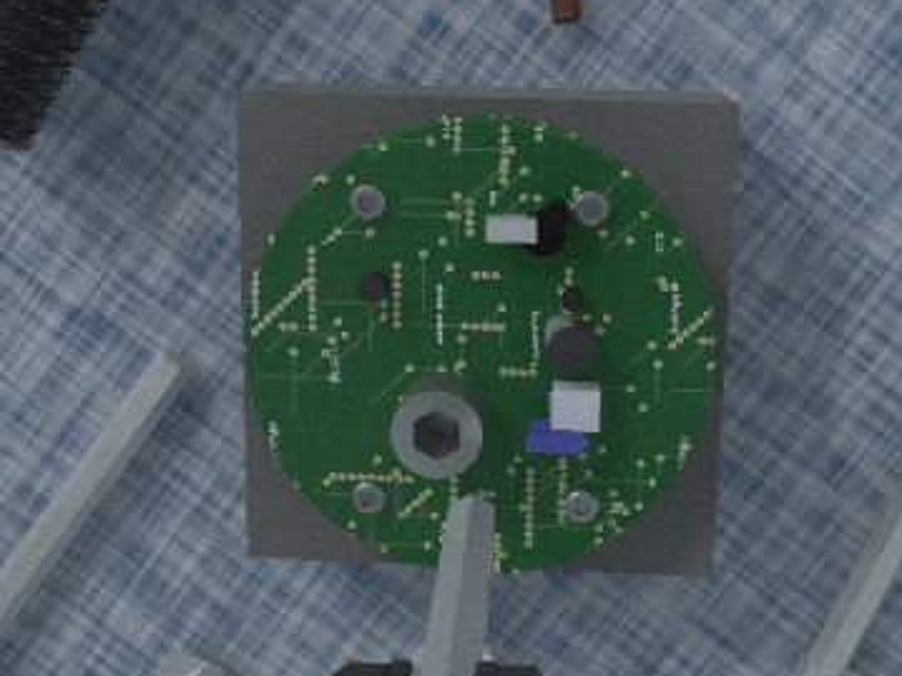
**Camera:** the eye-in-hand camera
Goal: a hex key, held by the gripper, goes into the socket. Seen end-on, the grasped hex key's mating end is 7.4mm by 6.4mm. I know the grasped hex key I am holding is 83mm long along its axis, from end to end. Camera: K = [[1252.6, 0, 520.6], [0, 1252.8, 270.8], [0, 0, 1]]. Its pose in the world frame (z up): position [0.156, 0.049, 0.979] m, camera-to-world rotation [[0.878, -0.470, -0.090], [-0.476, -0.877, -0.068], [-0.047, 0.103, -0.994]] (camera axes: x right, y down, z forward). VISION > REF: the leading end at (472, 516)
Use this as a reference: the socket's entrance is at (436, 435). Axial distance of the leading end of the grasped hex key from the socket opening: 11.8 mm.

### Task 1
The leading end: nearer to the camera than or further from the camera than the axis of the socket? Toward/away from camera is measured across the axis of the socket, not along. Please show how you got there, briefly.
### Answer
Leading end at (472, 516), socket at (436, 435)
Gap along the axis ≈ 11.8 mm
Pushed straight in, it lands at (479, 485)
Its miss has a component of 36.6 px further from the camera
Scale that way ≈ 6.37 px/mm
Offset = 36.6 / 6.37 = 5.7 mm
Answer: Further

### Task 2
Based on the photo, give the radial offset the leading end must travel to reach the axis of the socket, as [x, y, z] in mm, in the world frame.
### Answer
[-1.8, 9.7, 0.8]

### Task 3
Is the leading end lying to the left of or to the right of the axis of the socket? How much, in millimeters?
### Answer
8.1 mm right

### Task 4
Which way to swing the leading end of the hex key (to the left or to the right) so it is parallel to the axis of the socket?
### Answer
Right

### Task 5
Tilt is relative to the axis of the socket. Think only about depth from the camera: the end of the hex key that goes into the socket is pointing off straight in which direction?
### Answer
Toward the camera

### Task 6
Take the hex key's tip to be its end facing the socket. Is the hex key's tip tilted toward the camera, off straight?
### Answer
Yes.

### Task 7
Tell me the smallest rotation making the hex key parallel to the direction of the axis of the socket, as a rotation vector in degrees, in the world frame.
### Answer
[-3, 0, 0]

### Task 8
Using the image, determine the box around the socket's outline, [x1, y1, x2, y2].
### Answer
[413, 410, 459, 459]

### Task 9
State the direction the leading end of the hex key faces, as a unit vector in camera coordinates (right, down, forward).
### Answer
[0.02, -0.25, 0.97]

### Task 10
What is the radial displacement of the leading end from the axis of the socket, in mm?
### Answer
9.9
